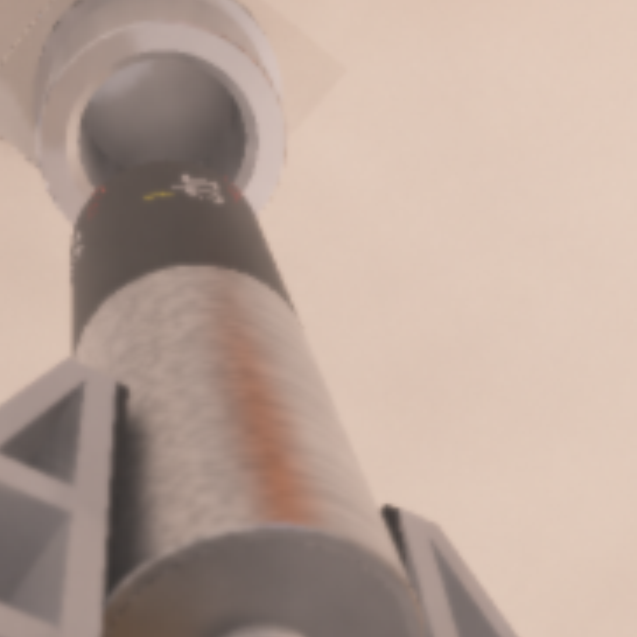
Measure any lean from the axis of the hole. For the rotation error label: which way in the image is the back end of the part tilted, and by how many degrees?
Right, 2°
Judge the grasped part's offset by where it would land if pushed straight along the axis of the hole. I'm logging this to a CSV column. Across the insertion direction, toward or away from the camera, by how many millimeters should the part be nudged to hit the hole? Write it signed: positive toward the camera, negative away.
4.5
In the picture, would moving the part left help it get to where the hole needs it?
No
